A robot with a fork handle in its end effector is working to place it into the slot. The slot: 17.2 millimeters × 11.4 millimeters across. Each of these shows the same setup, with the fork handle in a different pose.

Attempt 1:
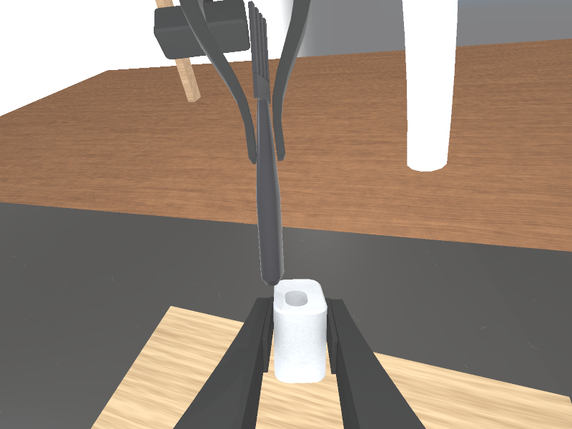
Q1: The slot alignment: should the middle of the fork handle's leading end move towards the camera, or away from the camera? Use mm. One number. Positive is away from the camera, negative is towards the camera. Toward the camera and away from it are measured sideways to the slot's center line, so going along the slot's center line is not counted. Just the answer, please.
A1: -6

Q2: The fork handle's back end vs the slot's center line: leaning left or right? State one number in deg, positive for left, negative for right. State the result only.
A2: 2

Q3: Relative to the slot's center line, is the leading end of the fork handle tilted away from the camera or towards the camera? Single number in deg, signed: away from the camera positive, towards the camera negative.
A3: 0

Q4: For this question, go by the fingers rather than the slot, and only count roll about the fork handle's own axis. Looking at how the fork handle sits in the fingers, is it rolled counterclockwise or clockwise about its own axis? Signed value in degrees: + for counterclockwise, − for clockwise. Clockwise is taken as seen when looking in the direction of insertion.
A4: -16
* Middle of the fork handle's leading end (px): (273, 281)
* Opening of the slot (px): (296, 297)

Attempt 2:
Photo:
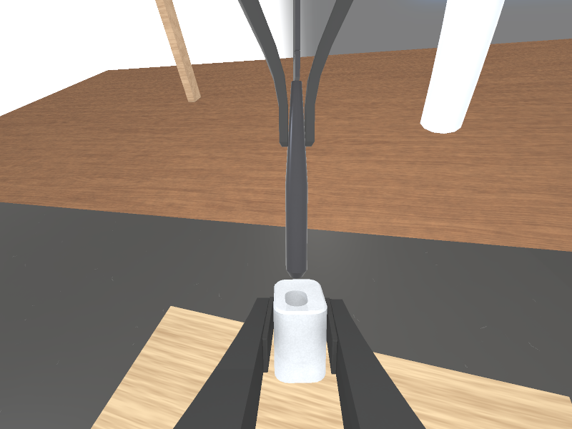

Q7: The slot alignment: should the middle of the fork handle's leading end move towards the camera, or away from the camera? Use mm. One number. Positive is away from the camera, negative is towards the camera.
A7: 0

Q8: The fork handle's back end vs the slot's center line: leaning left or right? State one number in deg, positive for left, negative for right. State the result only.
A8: 0

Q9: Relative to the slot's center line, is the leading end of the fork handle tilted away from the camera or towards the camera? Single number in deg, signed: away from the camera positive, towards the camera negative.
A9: 0

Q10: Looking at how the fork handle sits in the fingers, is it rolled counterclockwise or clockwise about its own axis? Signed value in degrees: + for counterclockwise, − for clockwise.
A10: 0
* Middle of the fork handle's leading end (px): (296, 274)
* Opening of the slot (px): (296, 297)

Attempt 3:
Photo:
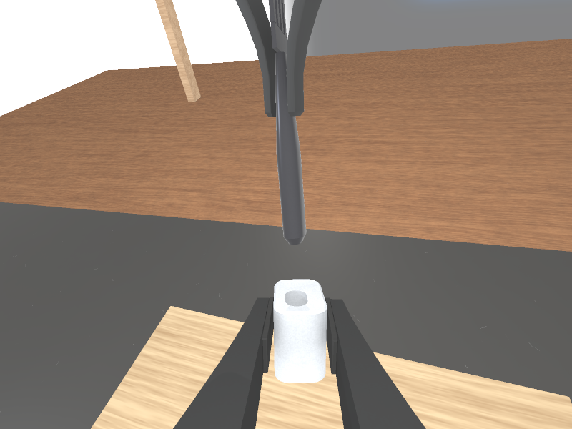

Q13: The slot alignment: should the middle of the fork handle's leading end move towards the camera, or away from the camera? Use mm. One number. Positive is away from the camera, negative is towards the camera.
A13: -7

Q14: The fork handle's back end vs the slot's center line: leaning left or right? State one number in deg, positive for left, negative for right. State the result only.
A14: 4

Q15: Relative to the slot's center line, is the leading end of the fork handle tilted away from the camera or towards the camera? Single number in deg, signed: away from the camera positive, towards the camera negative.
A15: -1

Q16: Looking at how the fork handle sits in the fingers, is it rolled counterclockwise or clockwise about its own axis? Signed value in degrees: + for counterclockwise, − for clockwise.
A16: 18
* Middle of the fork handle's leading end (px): (295, 242)
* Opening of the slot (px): (296, 297)

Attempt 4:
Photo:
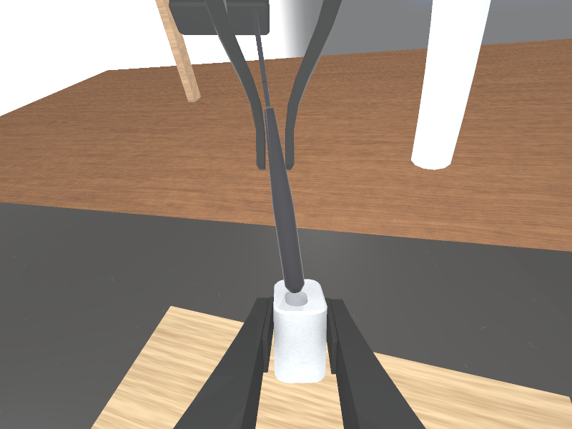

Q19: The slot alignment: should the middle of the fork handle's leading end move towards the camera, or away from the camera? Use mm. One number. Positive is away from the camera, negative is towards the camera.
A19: -5

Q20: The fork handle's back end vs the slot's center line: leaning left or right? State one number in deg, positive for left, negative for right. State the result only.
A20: 8

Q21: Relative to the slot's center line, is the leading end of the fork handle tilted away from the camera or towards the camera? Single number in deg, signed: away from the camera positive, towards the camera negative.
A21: 1

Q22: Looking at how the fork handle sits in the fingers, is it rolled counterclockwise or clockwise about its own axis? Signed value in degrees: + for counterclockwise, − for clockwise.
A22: 0
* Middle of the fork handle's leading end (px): (295, 288)
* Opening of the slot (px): (296, 297)

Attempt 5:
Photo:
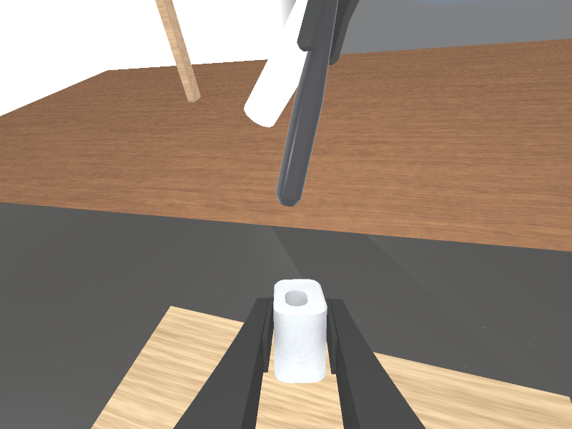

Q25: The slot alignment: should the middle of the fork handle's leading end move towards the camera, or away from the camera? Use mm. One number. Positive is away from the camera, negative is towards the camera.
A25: 6

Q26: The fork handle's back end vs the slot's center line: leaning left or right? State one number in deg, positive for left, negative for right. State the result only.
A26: -12

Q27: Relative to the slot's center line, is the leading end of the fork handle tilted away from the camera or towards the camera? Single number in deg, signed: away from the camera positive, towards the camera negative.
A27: 1

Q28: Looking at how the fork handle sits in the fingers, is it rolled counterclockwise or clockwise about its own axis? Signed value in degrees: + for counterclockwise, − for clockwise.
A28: -25
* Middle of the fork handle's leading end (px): (286, 204)
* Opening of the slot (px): (296, 297)

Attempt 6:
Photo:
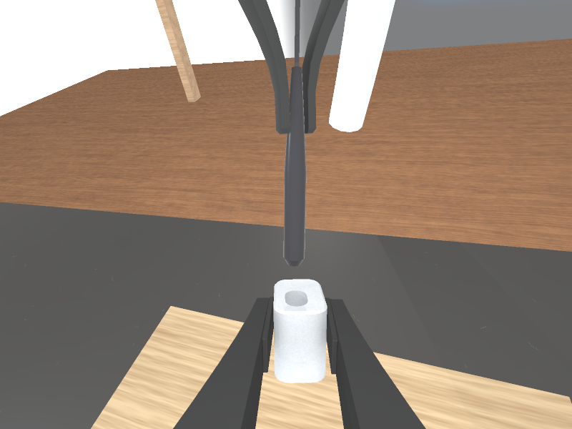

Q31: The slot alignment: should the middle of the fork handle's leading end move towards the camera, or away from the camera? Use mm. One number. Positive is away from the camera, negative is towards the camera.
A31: -1

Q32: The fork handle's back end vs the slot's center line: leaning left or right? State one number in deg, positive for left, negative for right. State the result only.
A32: -1

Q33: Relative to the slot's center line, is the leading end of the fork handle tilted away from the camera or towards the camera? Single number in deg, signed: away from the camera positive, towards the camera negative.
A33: 0

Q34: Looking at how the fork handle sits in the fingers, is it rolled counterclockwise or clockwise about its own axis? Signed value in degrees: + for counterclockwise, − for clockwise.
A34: -22
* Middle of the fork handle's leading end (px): (293, 262)
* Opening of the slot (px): (296, 297)

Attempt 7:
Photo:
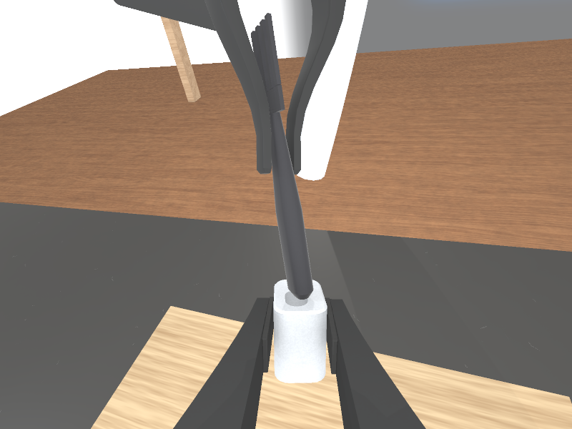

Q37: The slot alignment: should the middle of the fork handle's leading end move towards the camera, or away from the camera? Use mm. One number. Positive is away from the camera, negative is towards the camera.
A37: -1

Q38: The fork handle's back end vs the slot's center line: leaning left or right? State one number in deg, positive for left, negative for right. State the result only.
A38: 8

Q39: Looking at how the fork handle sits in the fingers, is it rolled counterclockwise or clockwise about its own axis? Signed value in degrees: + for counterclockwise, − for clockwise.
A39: 0
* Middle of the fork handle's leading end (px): (301, 295)
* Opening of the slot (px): (296, 297)

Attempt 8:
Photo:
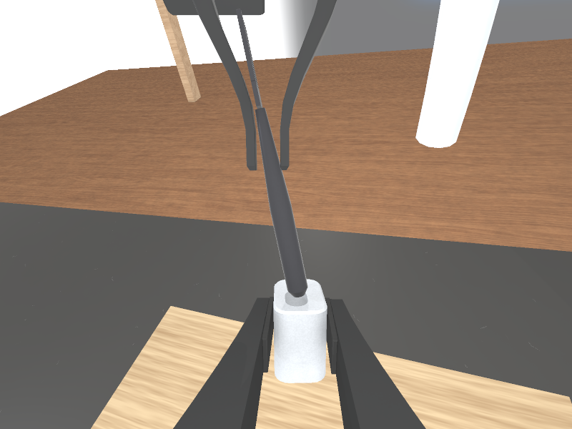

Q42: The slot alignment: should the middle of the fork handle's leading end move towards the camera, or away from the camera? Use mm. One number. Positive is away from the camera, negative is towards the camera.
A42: 1

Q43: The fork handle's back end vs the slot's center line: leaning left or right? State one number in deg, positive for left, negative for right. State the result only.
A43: 11

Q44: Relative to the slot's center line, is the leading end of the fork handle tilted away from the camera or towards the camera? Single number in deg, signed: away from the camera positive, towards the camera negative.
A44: -1

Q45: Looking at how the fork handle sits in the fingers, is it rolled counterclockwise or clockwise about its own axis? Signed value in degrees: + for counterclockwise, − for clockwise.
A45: 0
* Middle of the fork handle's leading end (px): (298, 292)
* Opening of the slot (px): (296, 297)
